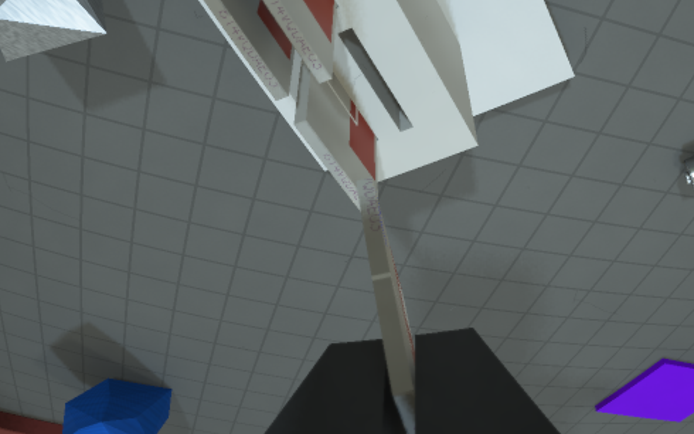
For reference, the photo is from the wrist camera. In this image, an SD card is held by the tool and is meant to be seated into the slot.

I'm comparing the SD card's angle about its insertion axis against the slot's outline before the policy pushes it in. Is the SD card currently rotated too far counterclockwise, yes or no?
No.
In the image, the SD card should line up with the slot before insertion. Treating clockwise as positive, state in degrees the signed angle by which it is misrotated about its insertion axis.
+16°
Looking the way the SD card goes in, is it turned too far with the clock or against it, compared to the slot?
With it
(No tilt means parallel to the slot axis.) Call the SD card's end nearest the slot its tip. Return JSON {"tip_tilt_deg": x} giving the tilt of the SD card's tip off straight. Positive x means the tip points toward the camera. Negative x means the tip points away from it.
{"tip_tilt_deg": -3}
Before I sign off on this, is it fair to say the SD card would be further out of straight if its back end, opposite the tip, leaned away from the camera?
No
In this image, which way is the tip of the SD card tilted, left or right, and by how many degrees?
Left, 7 degrees
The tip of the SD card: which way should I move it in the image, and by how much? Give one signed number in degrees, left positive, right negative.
-7°
